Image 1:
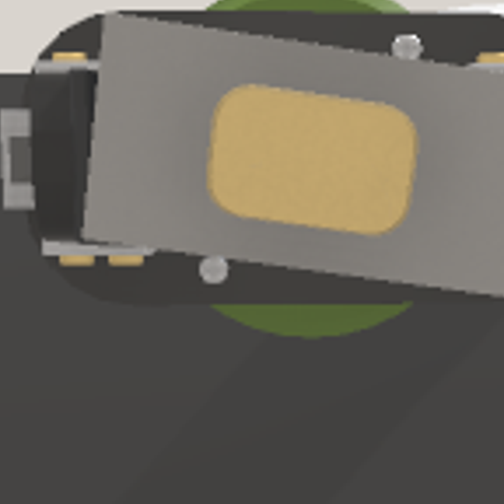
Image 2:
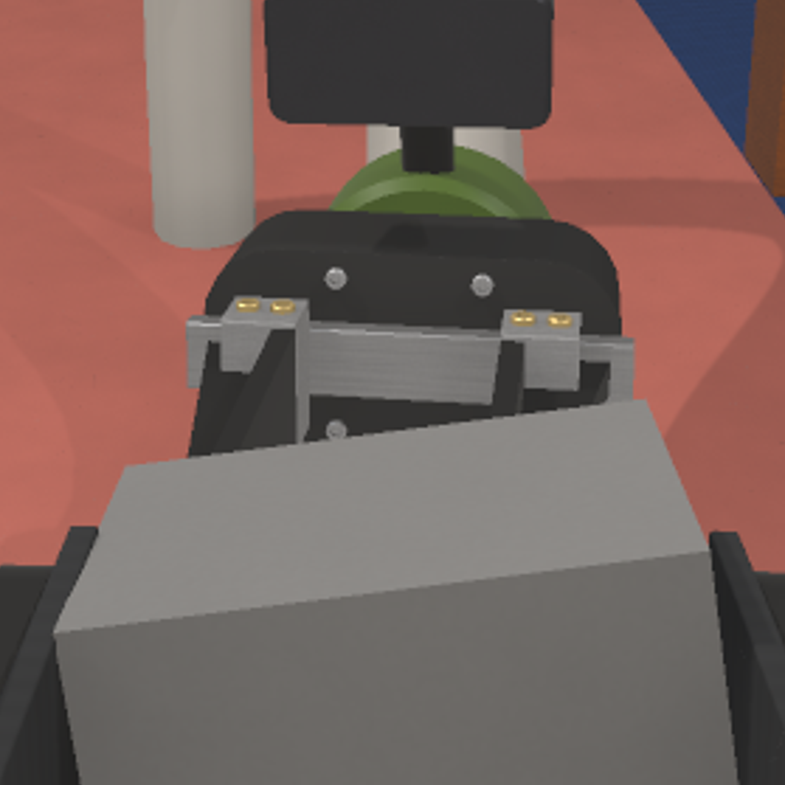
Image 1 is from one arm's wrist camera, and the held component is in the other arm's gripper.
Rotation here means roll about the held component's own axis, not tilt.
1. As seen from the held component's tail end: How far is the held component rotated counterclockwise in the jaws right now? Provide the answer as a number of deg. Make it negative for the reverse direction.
8

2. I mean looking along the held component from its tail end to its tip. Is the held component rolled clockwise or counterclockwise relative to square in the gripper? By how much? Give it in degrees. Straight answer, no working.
Counterclockwise, 8 degrees

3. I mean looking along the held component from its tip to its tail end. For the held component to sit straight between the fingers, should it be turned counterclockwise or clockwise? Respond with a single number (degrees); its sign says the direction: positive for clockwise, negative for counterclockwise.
-8

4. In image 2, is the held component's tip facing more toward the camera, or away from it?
Away
